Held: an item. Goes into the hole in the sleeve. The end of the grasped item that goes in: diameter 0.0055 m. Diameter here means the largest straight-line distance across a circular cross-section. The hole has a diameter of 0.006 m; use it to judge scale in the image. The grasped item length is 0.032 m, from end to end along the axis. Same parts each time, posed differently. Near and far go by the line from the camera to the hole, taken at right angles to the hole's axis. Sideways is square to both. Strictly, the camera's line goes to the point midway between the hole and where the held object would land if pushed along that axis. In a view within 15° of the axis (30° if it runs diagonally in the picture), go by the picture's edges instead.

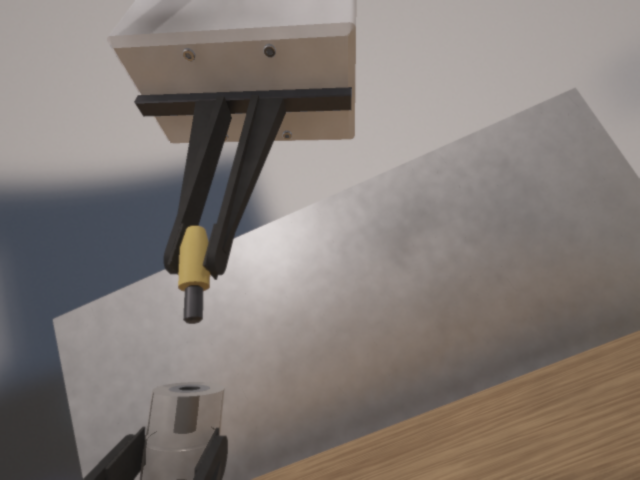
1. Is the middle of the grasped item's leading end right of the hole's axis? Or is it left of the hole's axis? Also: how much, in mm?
1.3 mm left

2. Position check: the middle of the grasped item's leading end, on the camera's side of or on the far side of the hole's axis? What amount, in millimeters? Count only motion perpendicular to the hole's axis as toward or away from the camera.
3.3 mm to the camera's side

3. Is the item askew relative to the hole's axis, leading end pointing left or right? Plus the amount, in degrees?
4.8° right
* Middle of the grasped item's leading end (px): [193, 322]
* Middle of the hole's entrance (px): [189, 388]
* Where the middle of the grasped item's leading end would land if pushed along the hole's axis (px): [184, 391]
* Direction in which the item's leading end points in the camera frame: [0.15, 0.87, -0.47]

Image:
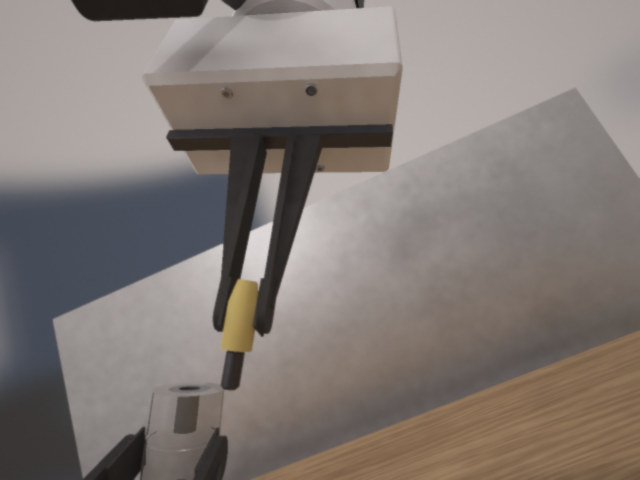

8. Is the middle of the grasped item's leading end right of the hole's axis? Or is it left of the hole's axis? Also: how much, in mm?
11.1 mm right

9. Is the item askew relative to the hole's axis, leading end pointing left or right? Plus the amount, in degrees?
4.6° left
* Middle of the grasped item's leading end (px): [229, 388]
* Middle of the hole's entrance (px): [189, 388]
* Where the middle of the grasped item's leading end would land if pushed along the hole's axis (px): [229, 389]
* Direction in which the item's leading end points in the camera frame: [-0.12, 0.97, -0.23]

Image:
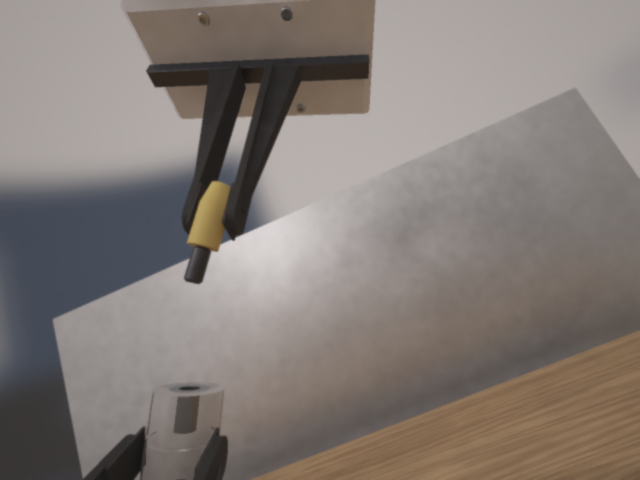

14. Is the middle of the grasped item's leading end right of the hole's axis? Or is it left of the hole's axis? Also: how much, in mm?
2.8 mm left

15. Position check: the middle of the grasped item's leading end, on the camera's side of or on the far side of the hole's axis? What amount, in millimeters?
5.5 mm to the camera's side

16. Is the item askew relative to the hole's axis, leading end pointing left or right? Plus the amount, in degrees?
9.2° left
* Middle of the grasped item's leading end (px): [192, 282]
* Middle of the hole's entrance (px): [189, 388]
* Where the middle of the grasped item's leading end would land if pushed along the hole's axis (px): [178, 393]
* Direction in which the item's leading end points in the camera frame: [-0.20, 0.95, -0.25]

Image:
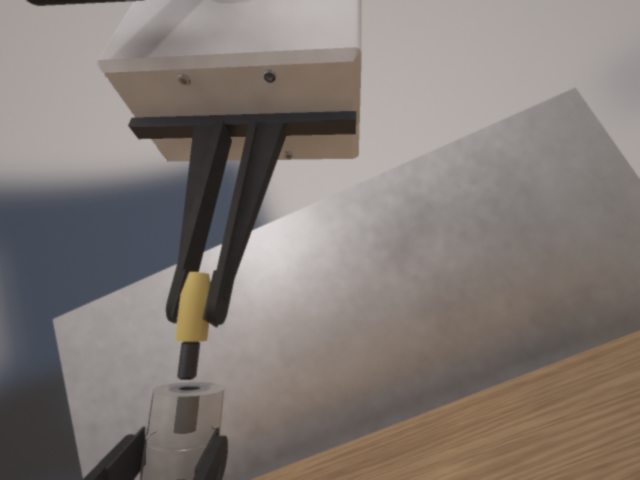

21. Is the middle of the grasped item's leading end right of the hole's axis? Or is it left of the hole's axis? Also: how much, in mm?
1.2 mm left

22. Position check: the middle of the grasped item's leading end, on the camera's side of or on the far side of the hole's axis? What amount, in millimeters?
2.1 mm to the far side

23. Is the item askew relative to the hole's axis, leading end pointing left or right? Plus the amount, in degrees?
0.0°
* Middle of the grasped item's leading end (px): [186, 379]
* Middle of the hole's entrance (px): [189, 388]
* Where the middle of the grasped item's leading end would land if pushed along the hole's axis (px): [185, 387]
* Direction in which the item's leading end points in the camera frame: [-0.03, 0.97, -0.24]

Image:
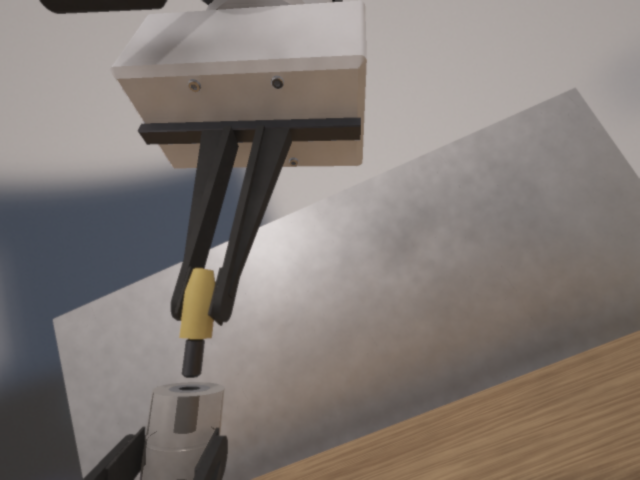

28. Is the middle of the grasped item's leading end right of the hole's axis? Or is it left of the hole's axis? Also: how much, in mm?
0.0 mm

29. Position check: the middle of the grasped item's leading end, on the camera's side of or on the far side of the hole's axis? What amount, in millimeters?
0.0 mm

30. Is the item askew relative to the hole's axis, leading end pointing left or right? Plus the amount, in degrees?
0.0°
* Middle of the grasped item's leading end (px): [191, 376]
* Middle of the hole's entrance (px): [189, 388]
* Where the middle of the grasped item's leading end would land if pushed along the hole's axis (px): [189, 388]
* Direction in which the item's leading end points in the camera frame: [-0.03, 0.97, -0.24]
